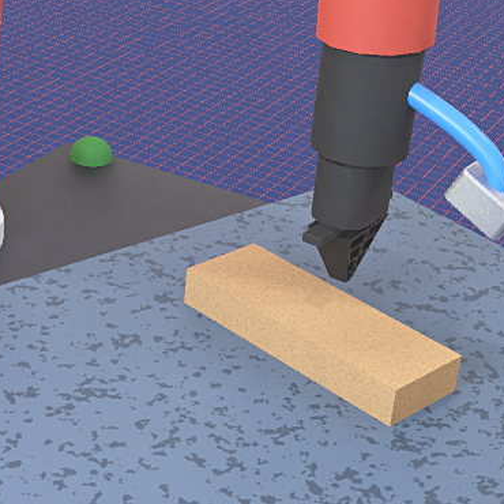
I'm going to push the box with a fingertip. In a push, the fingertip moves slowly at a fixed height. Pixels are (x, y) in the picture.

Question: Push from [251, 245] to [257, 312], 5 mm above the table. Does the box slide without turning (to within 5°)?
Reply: No.

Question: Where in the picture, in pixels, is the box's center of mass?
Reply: [316, 327]

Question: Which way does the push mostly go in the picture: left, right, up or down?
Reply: down
